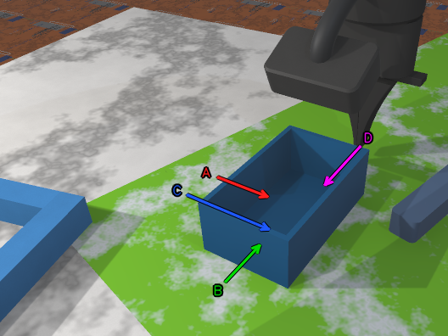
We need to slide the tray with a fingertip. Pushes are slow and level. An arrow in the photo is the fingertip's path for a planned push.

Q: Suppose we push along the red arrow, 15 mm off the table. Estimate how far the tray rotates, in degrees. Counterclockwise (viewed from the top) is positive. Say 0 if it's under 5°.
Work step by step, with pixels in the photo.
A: The push goes from (218, 177) to (267, 196).
In the photo, it goes mostly right.
The center of mass is at (288, 203).
The push's line passes through the center of mass.
Pushing right, through the center of mass, slides it with almost no turn.
Answer: 0
